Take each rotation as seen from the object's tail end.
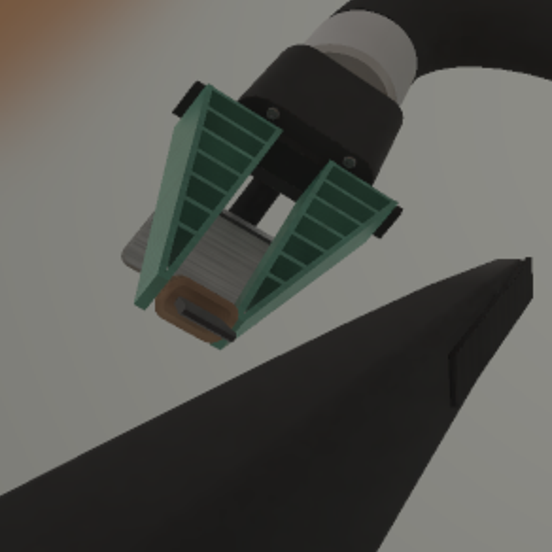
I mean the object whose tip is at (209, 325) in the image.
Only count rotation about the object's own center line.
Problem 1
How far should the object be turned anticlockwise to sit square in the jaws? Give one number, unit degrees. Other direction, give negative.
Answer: -1.1

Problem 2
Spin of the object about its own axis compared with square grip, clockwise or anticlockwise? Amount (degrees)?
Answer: Anticlockwise, 1.1°
